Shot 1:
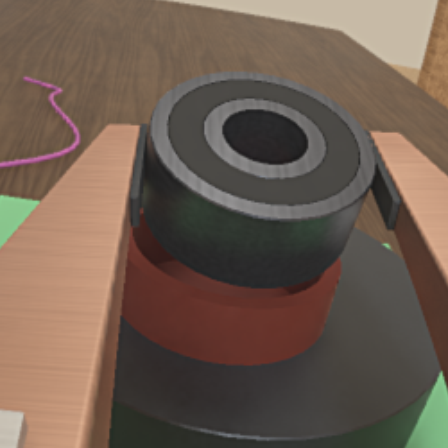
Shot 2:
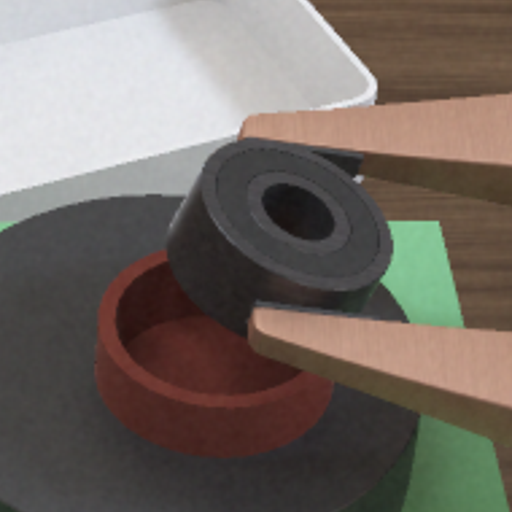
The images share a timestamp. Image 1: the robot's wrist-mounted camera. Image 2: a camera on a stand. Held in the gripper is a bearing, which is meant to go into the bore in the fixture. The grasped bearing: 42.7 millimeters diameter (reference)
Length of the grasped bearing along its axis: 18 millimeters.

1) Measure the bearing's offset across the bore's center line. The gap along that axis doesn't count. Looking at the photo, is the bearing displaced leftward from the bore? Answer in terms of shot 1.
No
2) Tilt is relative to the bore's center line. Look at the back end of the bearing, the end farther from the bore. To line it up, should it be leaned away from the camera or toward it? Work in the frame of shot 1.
Away
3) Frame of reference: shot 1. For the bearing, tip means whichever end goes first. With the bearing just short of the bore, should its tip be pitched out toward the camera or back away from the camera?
Out toward the camera
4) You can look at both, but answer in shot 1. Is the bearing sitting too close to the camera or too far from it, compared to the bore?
Too close
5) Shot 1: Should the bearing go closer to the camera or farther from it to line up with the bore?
Farther
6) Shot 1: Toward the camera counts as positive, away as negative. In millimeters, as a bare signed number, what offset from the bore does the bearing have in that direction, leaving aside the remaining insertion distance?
7.5
